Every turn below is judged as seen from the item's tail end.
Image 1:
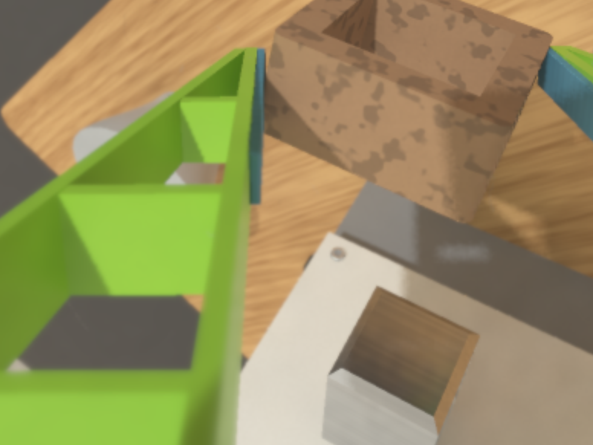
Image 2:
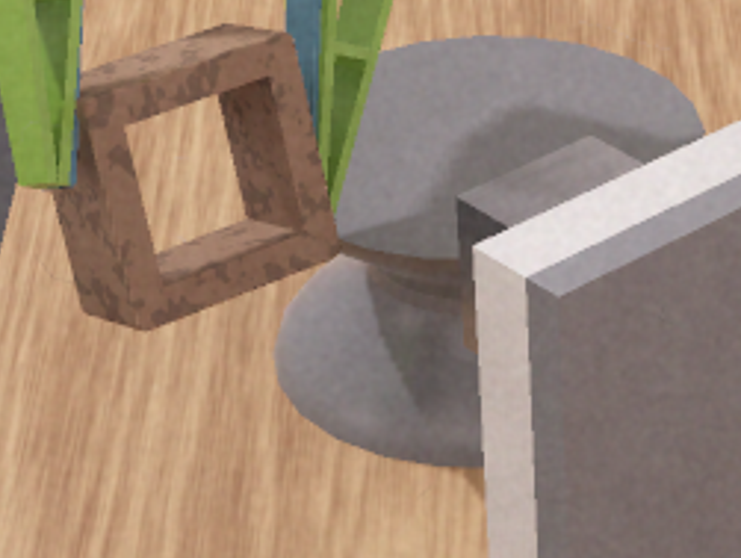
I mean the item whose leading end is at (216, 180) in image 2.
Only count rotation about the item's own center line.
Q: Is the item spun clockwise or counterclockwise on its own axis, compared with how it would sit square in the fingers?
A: clockwise
